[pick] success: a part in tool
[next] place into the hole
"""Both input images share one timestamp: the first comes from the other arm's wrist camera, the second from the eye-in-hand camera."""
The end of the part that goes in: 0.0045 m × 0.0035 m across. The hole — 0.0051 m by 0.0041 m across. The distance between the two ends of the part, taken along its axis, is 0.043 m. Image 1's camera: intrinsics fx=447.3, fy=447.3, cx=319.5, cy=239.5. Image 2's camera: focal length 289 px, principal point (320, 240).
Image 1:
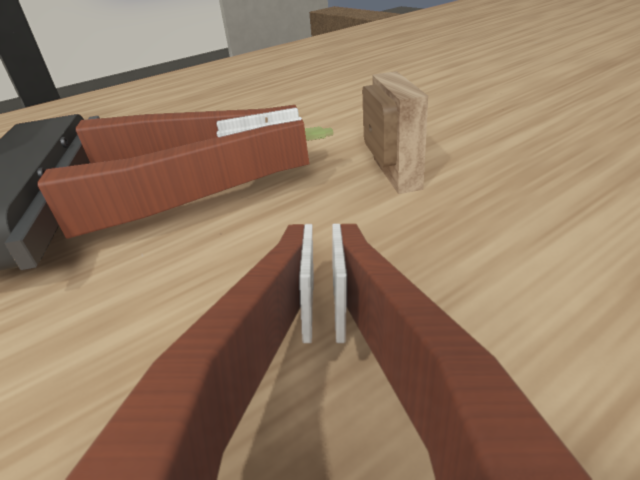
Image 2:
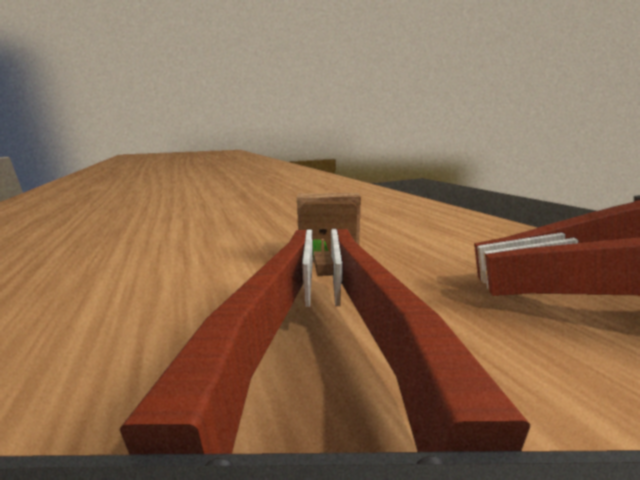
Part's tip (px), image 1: (332, 131)
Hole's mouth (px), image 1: (370, 128)
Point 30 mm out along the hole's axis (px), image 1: (310, 137)
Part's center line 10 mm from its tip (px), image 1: (312, 133)
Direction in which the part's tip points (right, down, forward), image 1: [0.96, -0.18, 0.23]
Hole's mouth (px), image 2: (322, 231)
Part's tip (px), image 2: (316, 241)
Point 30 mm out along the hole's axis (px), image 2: (323, 249)
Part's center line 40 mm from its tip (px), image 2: (324, 267)
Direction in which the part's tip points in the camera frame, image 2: [-0.10, -0.28, 0.95]
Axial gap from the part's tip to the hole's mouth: 18.6 mm
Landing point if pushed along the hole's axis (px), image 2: (317, 231)
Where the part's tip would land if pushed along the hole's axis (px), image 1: (368, 125)
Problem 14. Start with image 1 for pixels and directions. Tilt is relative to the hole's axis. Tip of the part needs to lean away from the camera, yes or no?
No
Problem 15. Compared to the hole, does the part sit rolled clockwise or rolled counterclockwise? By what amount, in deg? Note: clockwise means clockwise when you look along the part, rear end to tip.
Can't tell exactly from this view: probably between 19.0° clockwise and 15.0° counterclockwise. I'd look again from closer, or from another side.
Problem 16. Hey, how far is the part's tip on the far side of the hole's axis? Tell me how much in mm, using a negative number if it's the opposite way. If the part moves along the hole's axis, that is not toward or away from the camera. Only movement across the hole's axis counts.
3.4
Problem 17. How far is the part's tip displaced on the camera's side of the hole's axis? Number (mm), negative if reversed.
-3.4
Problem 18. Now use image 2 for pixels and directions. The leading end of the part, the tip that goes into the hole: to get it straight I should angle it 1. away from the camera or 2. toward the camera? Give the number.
2
